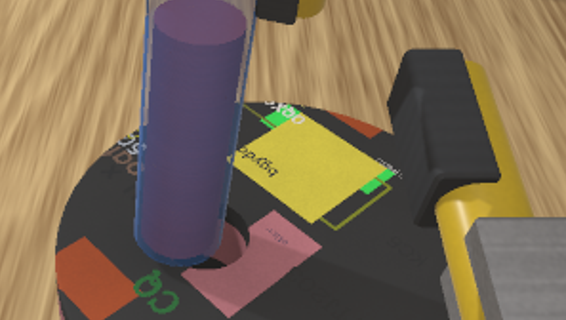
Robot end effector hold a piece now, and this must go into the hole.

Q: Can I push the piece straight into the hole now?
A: No. Move the piece 6 mm right and 4 mm away from the camera. Then slide it straight in.
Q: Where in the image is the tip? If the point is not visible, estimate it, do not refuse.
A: [177, 235]
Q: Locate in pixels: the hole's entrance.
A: [203, 233]
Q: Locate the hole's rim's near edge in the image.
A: [200, 269]
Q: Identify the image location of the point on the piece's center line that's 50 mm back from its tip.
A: [194, 73]
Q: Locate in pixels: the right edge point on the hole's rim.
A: [249, 237]
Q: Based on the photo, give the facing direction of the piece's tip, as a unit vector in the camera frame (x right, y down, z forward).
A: [-0.07, 0.77, 0.63]
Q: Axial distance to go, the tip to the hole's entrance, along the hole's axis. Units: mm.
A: 2 mm
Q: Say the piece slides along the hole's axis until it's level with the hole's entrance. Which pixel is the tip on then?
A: [177, 241]
